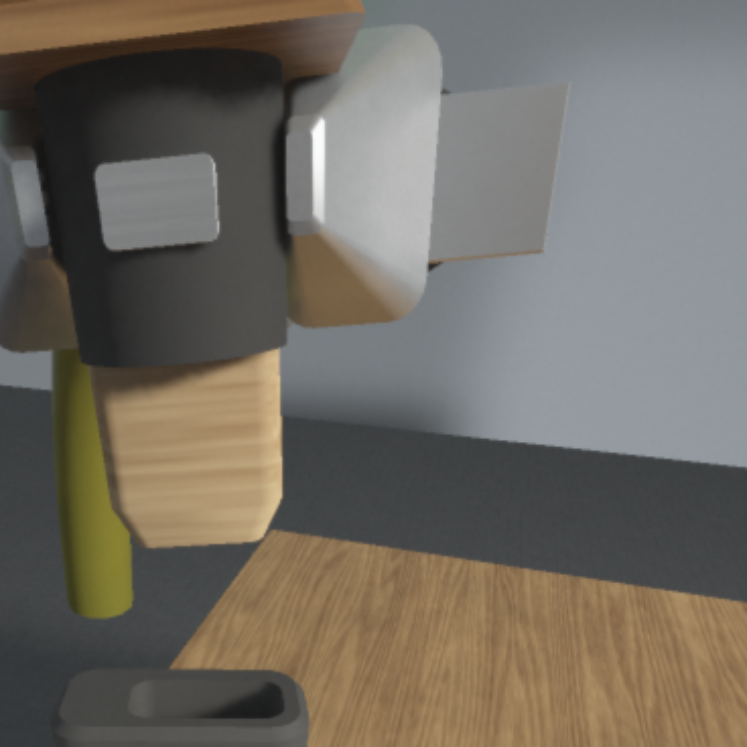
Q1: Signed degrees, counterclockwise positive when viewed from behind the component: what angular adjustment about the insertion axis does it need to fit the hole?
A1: +2
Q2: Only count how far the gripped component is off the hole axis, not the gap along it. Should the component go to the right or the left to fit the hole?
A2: It should go to the right.
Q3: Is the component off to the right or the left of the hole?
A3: It's off to the left.
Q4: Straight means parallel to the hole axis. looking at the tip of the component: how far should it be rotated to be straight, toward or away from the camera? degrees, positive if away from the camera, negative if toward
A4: -2°
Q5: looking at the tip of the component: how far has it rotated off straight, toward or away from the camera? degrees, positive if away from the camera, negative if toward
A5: +2°
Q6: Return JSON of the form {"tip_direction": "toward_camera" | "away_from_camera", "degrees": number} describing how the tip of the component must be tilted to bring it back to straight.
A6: {"tip_direction": "toward_camera", "degrees": 2}
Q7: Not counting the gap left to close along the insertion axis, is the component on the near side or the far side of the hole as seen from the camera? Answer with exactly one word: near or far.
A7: far
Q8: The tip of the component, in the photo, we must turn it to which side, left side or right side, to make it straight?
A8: left
